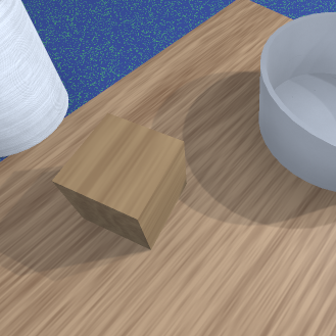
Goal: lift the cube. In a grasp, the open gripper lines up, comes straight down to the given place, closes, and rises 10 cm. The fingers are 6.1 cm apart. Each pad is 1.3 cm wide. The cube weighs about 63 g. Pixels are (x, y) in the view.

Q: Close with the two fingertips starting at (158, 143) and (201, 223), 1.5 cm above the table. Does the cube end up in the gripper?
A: No
